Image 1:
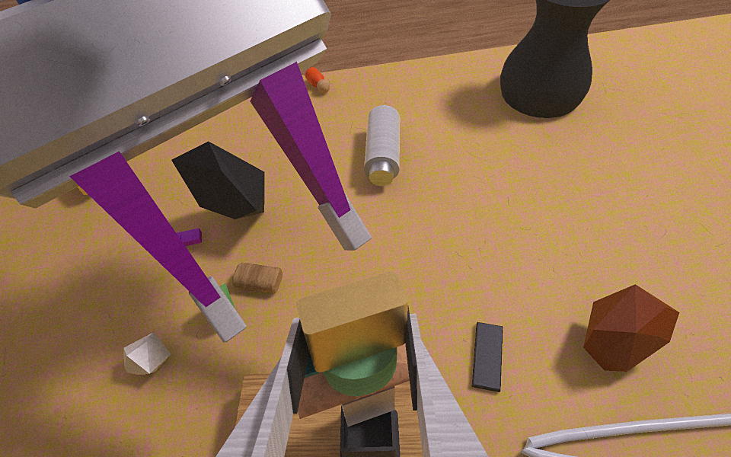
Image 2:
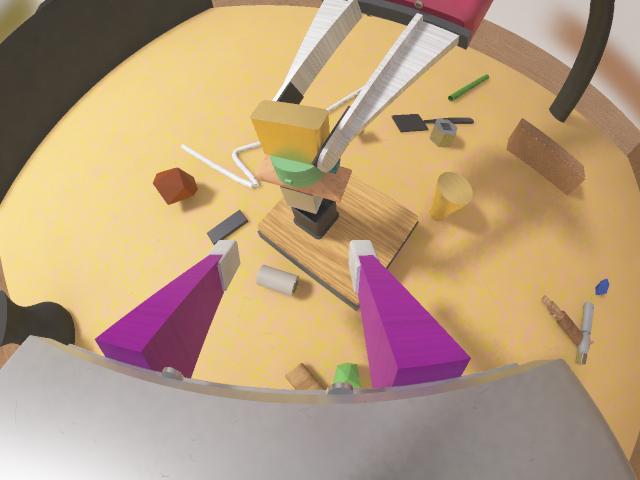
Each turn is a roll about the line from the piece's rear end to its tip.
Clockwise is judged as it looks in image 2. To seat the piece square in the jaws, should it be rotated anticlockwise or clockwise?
Clockwise

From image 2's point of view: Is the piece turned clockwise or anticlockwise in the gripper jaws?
Anticlockwise

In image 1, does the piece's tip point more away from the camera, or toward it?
Away

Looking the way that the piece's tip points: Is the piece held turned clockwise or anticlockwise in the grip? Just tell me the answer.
Anticlockwise

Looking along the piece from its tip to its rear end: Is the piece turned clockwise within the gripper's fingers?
Yes
